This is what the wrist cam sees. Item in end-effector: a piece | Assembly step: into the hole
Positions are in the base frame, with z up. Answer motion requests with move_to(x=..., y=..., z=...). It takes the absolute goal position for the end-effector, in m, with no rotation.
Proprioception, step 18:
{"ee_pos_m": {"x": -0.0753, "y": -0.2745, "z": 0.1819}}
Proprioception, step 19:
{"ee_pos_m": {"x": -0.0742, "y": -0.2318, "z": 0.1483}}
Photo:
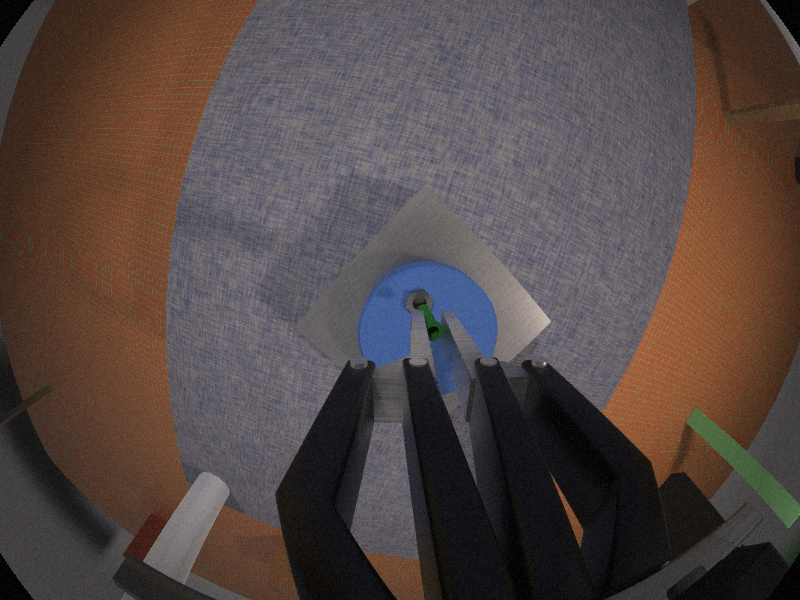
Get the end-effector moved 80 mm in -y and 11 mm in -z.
move_to(x=-0.0742, y=-0.3118, z=0.1373)

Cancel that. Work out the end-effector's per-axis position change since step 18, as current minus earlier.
{"x": 0.0011, "y": 0.0427, "z": -0.0336}

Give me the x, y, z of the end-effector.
{"x": -0.0742, "y": -0.2318, "z": 0.1483}
